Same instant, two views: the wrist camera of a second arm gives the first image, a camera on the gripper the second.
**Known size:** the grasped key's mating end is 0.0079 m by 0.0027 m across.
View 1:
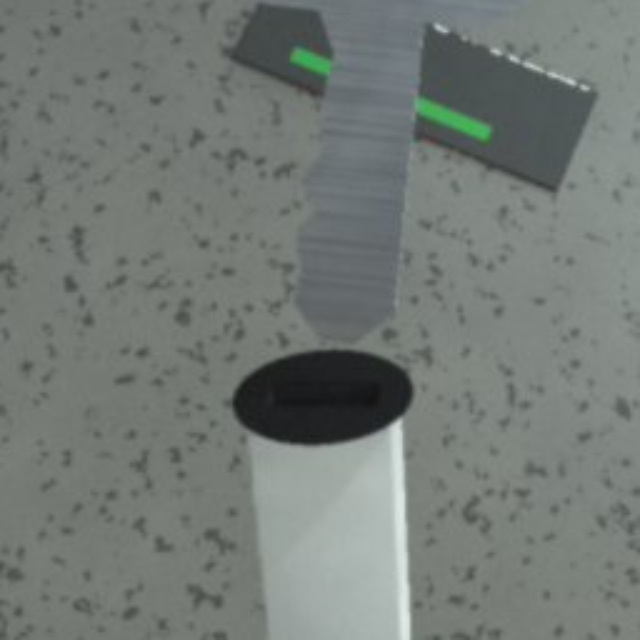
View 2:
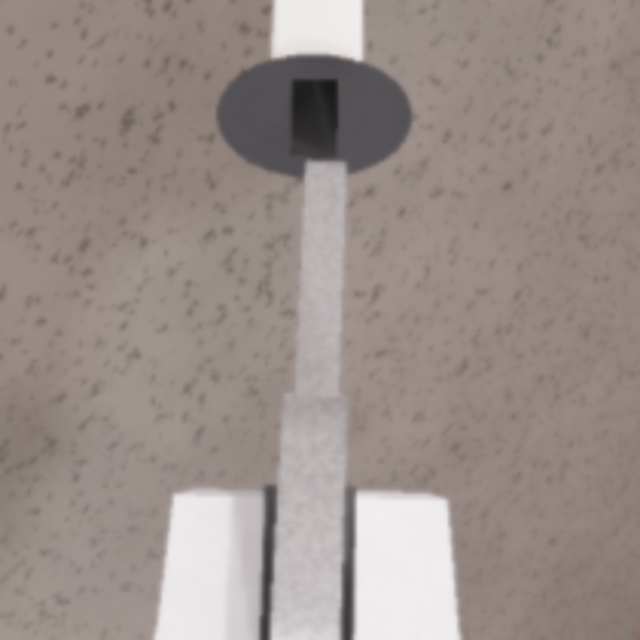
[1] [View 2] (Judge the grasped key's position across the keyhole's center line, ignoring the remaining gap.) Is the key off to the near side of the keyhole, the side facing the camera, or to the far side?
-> near

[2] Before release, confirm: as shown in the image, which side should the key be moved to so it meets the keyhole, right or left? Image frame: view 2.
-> Left

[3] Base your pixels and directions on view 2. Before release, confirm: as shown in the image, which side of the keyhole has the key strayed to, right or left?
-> Right

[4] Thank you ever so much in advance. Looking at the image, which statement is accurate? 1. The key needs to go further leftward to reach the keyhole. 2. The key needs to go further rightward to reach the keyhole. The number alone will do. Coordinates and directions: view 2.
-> 1

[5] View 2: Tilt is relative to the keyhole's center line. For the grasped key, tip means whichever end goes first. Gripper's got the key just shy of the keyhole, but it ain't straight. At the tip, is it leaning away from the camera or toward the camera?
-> Away

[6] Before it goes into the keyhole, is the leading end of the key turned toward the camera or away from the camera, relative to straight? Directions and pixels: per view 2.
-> away

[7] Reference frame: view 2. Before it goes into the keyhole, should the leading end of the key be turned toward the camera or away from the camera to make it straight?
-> toward
